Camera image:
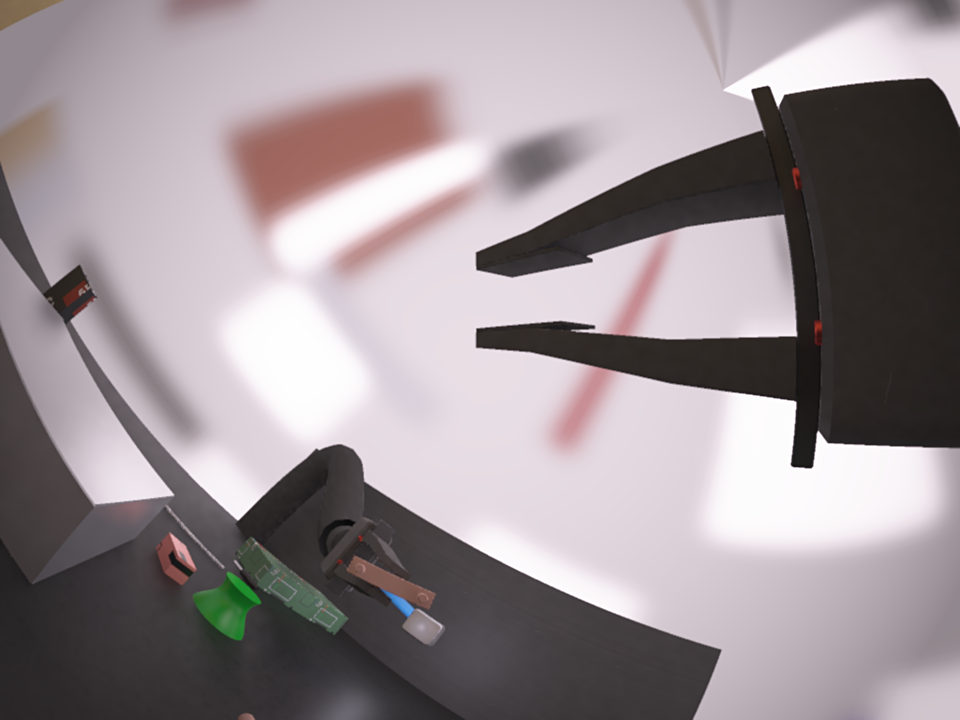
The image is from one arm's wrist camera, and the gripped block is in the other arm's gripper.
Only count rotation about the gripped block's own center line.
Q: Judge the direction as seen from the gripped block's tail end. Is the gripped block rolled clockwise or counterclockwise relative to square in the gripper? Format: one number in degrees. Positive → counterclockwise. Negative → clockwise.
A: -12.5
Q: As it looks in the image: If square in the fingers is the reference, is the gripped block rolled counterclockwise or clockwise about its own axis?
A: counterclockwise
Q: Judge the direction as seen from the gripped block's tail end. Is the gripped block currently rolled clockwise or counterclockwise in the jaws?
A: clockwise
